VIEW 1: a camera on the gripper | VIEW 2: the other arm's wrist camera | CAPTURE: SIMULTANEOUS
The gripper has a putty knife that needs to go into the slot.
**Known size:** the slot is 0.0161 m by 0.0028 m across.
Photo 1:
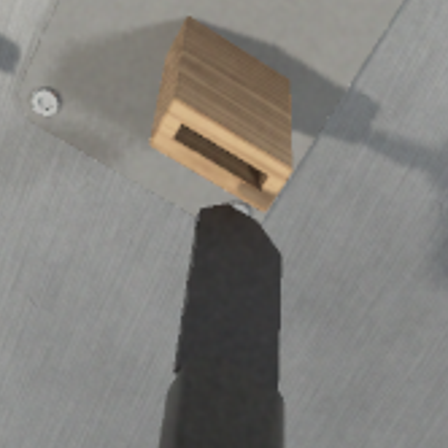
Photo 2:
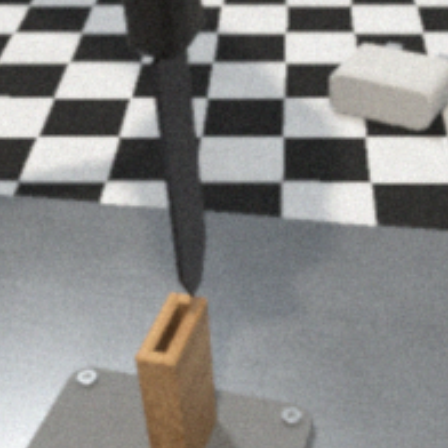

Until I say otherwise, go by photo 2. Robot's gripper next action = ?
Move the putty knife 5.9 mm left and 4.2 mm to the near side. Then push it straight in.
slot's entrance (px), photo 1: (221, 158)
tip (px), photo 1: (241, 213)
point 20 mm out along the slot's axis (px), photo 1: (216, 213)
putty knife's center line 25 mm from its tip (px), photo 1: (235, 286)
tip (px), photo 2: (196, 288)
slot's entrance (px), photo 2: (172, 326)
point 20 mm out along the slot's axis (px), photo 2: (163, 251)
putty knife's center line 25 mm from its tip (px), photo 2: (184, 190)
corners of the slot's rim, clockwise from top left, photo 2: (178, 301), (190, 303), (165, 352), (152, 350)
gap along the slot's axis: 6.2 mm
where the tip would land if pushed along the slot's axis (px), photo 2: (198, 310)
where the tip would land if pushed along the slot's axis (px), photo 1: (242, 197)
